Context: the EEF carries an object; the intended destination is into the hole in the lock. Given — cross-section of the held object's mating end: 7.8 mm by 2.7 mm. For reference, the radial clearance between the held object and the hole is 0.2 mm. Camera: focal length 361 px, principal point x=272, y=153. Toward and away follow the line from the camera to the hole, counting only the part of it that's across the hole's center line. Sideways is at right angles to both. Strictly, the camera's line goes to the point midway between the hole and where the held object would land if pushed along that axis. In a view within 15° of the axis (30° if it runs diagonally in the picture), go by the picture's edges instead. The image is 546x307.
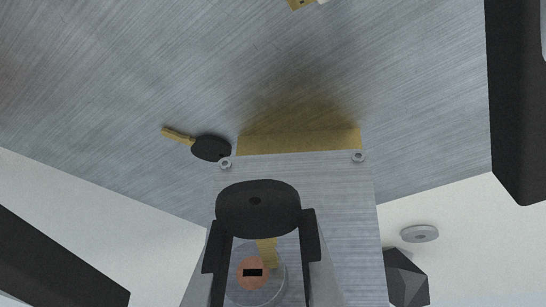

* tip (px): x=274, y=265
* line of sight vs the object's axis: 28°
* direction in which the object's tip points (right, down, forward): [0.13, 0.69, 0.71]
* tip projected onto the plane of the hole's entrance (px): x=274, y=266
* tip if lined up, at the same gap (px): x=251, y=271
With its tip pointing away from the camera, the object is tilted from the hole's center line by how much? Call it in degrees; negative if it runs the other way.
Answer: -8
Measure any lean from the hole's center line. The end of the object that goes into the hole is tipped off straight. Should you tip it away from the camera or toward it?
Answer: away
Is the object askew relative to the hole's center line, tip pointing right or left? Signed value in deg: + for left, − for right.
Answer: +6
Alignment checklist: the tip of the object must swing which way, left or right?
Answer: right
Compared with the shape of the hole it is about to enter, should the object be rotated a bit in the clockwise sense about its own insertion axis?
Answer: Yes
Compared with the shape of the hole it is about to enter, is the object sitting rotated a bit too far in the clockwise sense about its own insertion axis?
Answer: No
